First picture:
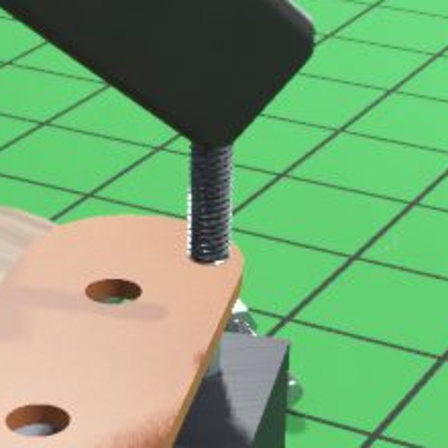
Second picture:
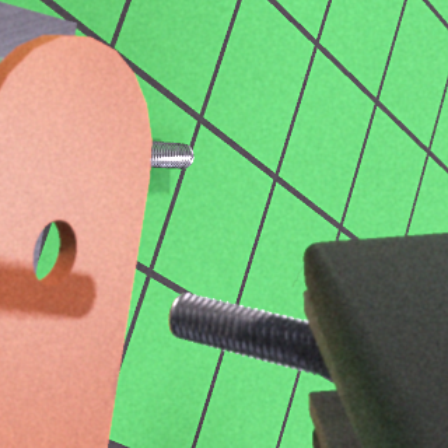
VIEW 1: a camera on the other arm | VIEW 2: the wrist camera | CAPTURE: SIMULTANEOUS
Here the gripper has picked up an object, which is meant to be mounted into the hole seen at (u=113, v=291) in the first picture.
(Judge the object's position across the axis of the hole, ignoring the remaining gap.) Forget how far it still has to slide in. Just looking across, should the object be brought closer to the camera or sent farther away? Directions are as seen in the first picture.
farther away
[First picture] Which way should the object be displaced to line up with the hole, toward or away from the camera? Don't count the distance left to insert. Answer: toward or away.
away
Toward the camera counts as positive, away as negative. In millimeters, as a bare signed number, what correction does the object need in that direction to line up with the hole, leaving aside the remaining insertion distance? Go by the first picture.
-6
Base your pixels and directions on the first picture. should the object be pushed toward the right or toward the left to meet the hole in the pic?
toward the left
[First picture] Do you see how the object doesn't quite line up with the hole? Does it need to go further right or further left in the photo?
It needs to go further left.
